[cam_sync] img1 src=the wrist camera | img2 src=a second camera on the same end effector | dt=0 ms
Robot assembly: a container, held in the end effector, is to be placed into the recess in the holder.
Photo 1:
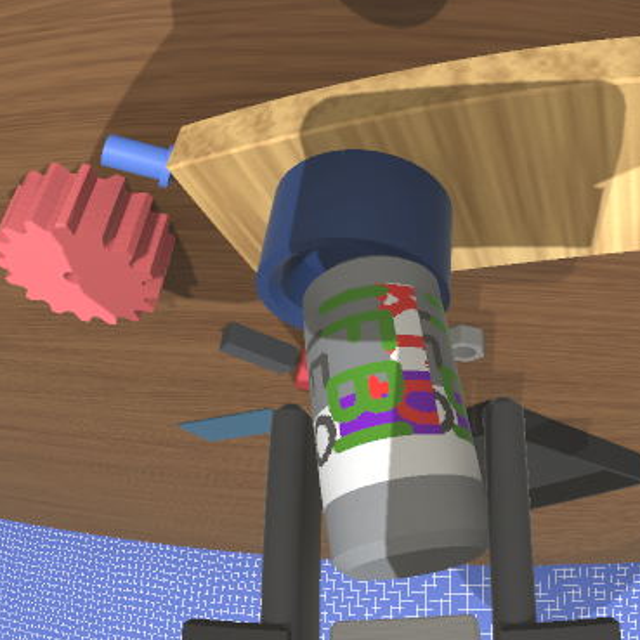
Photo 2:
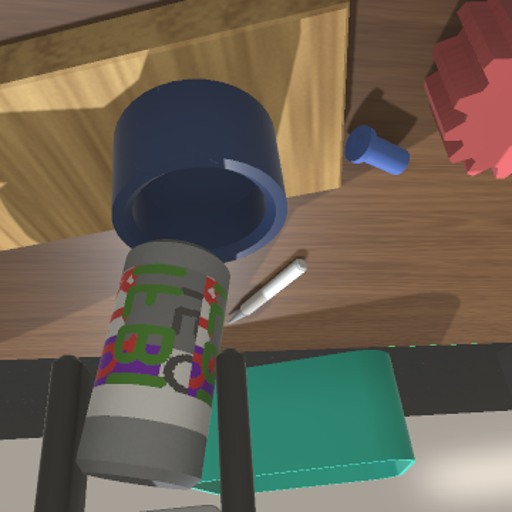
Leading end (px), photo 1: [369, 291]
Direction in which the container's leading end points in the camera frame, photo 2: [0.13, -0.90, 0.41]
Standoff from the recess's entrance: 5.0 mm
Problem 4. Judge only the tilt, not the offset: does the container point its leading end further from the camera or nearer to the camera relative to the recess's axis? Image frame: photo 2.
Nearer
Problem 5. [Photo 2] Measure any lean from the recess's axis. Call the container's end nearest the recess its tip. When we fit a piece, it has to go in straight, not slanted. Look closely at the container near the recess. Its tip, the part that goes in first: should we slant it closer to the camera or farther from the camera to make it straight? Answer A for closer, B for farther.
B
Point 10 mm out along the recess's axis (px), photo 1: [347, 340]
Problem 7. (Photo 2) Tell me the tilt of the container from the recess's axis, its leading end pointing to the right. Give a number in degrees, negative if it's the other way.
12
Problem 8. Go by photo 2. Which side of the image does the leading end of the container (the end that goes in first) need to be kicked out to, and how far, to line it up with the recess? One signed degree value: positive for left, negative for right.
12°
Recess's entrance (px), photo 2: [200, 220]
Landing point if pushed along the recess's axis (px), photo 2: [179, 246]
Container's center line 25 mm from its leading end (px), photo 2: [160, 361]
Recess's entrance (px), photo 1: [351, 296]
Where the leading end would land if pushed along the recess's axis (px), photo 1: [372, 268]
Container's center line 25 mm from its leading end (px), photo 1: [388, 414]
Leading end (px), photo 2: [179, 263]
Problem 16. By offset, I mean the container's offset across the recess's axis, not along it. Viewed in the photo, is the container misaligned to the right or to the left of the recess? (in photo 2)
Left
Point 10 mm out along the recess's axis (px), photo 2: [203, 257]
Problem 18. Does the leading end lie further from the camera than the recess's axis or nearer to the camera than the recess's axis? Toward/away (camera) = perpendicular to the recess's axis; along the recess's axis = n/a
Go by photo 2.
Further
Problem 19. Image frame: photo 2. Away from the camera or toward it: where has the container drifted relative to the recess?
Away from it
